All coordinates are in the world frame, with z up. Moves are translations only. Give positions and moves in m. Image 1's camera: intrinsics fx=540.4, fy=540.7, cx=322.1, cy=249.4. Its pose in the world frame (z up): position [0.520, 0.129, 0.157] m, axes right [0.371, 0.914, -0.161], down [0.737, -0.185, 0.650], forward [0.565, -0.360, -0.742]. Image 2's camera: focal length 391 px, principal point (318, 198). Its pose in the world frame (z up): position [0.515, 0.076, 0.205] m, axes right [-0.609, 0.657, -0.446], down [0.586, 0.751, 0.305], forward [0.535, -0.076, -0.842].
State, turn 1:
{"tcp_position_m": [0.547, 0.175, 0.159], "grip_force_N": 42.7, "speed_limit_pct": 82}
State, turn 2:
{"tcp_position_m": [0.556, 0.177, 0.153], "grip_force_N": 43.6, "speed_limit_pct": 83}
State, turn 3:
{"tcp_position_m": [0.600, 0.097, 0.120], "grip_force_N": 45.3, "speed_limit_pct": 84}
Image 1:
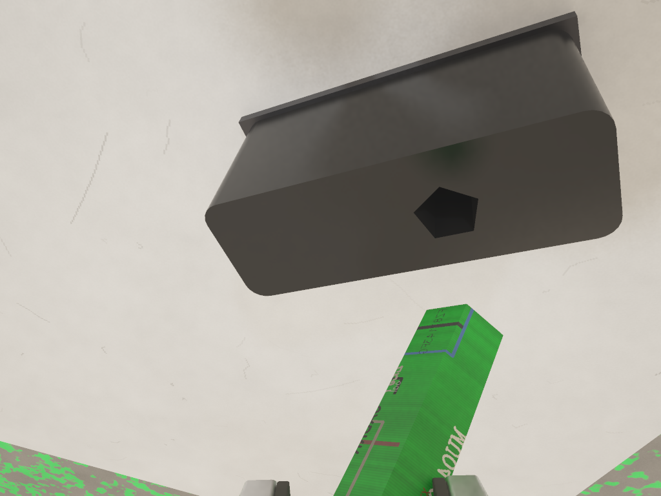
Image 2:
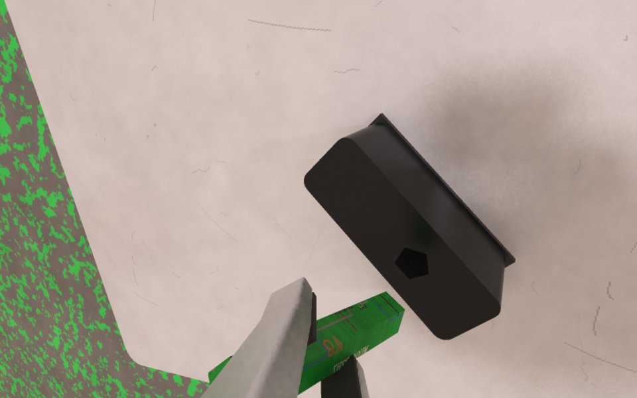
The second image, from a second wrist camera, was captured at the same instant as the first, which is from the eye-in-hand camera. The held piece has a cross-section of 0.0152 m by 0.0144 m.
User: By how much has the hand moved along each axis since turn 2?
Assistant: [0.044, -0.080, -0.033]
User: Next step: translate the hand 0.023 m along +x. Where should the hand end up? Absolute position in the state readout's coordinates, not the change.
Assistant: [0.623, 0.097, 0.120]
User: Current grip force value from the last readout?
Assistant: 45.3 N
